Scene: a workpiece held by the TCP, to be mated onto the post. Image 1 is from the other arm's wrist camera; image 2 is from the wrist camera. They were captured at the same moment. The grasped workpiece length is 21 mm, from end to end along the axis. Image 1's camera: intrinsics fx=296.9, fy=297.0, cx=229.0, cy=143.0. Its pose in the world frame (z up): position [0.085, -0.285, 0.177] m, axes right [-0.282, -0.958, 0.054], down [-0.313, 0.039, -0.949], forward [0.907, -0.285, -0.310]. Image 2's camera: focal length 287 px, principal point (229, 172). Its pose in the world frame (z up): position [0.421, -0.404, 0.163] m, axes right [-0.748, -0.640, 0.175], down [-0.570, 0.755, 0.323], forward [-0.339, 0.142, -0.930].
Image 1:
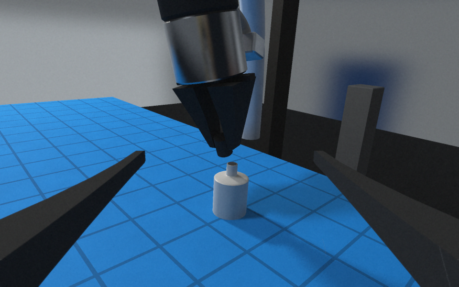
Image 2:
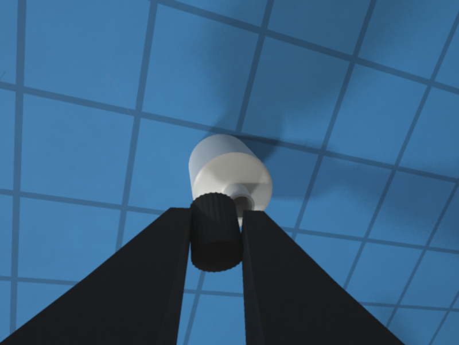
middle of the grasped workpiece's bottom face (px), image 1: (225, 152)
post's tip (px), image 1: (232, 163)
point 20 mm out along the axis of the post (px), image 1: (233, 146)
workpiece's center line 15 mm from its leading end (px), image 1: (222, 141)
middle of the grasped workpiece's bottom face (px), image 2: (212, 208)
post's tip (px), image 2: (241, 207)
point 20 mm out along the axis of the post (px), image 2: (253, 231)
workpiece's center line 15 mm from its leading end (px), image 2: (216, 241)
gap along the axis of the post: 8 mm
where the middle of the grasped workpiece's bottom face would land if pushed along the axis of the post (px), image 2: (210, 199)
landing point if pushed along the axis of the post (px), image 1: (224, 159)
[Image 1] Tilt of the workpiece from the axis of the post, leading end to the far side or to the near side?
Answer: far side
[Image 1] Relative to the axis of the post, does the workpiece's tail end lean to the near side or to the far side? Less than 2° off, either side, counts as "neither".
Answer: near side
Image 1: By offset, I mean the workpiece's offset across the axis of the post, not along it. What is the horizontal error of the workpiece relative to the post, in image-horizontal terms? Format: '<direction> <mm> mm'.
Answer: left 9 mm
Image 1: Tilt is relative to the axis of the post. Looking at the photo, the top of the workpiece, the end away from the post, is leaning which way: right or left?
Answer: left
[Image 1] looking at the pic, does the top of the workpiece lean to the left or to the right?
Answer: left
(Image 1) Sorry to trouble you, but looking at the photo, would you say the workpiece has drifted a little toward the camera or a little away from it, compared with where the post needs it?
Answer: away
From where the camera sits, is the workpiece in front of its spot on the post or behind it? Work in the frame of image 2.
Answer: in front
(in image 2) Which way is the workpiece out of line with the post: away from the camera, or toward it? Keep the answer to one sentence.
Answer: It is out of line toward the camera.
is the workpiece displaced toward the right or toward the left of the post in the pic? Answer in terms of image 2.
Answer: toward the left
